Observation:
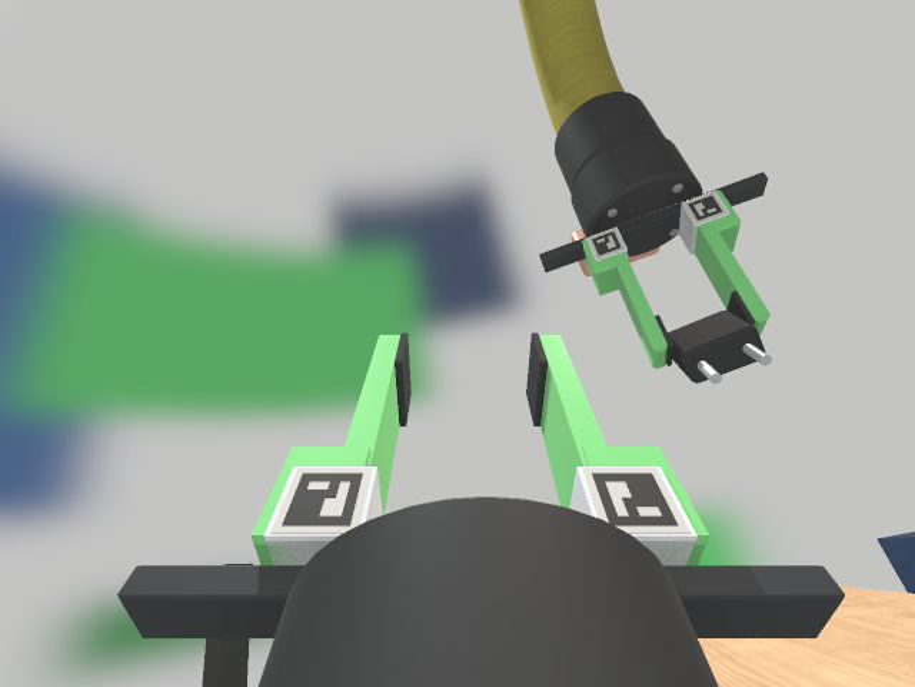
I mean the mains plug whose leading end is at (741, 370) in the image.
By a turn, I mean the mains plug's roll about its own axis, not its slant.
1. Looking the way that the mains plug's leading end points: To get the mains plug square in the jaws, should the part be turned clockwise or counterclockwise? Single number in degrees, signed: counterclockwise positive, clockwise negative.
6

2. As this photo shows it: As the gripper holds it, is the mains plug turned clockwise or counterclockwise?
Counterclockwise

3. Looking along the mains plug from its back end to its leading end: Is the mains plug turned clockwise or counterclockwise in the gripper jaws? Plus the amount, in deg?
Clockwise, 6 degrees
